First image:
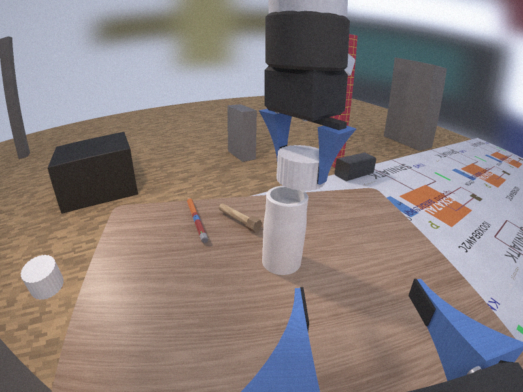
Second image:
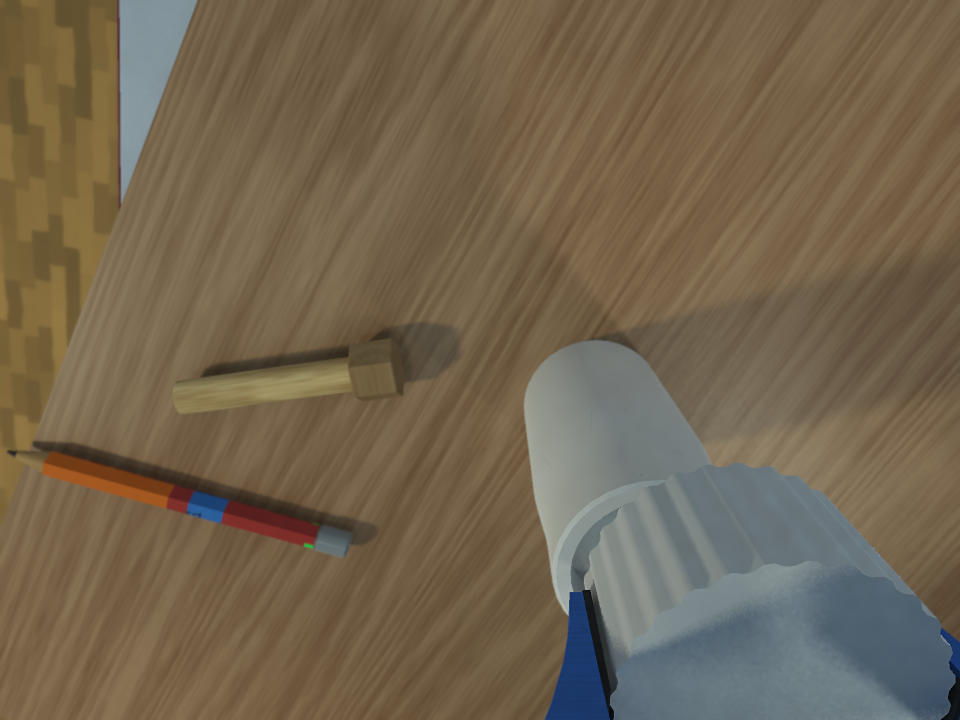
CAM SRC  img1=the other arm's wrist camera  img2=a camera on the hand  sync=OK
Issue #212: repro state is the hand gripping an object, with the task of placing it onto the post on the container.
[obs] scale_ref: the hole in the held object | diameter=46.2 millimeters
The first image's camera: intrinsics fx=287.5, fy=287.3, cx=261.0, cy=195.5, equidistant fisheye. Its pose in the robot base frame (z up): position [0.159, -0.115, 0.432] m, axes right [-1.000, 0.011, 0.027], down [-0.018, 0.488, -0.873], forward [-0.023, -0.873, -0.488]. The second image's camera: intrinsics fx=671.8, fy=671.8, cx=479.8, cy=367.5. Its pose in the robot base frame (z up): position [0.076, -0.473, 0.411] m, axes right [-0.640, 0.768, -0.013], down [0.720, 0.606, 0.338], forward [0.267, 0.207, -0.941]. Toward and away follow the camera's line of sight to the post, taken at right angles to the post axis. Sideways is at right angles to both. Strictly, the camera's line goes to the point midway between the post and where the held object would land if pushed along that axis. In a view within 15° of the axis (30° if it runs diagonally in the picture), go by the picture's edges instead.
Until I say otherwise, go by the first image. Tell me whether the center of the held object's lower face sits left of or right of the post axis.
Right

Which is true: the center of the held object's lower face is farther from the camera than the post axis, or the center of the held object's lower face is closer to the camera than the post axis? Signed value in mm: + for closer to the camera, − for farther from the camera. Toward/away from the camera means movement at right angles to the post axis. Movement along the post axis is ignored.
-3.5

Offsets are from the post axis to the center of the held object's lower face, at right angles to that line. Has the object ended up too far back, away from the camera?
Yes
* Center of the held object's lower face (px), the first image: (300, 179)
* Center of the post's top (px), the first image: (287, 194)
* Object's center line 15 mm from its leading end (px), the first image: (302, 166)
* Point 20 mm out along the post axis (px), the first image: (288, 178)
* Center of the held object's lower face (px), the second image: (718, 582)
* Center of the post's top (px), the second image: (653, 571)
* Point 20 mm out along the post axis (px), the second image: (677, 634)
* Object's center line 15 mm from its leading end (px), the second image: (746, 637)
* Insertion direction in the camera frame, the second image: [0.01, -0.34, 0.94]
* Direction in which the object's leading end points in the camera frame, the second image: [0.01, -0.34, 0.94]
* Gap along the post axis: 18.3 mm
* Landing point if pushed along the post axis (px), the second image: (691, 529)
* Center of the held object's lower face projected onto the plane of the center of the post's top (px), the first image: (299, 194)
